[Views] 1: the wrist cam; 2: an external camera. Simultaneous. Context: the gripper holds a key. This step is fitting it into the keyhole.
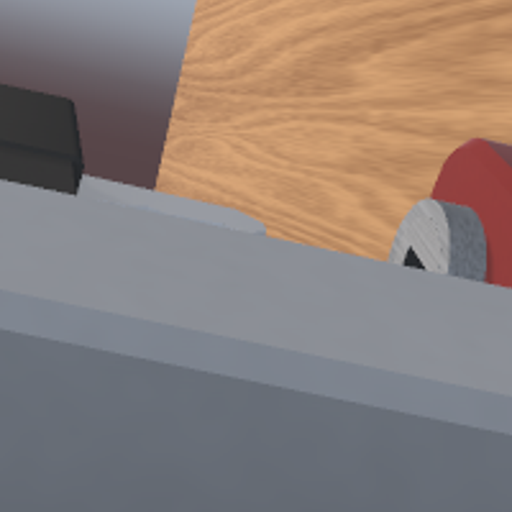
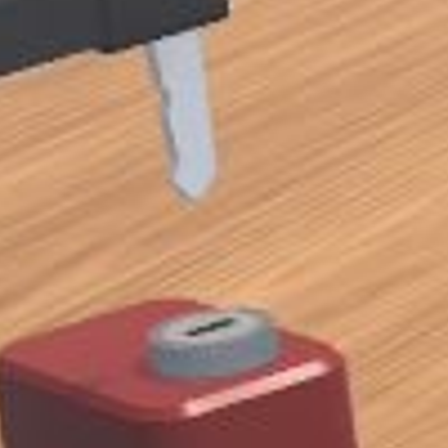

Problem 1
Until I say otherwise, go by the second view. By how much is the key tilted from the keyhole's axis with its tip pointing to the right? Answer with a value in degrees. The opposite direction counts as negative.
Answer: 0
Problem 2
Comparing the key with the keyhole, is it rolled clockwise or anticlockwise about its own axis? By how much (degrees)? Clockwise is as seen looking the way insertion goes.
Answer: 0°
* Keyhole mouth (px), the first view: [414, 270]
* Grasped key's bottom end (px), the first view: [261, 237]
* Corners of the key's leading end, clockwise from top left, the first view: [263, 223], [266, 231], [259, 251], [256, 243]
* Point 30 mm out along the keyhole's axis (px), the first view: [162, 214]
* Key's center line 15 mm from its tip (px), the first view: [135, 208]
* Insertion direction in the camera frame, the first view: [0.98, 0.22, 0.03]
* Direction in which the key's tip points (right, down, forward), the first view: [0.97, 0.22, 0.03]
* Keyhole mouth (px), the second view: [210, 327]
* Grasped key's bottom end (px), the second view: [192, 195]
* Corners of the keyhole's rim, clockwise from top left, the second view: [181, 333], [227, 318], [240, 322], [193, 337]
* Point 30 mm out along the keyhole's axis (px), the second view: [179, 108]
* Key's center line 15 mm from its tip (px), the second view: [176, 85]
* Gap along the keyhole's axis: 18 mm
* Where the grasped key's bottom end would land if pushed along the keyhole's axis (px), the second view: [210, 327]
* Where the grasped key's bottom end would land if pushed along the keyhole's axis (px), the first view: [414, 271]
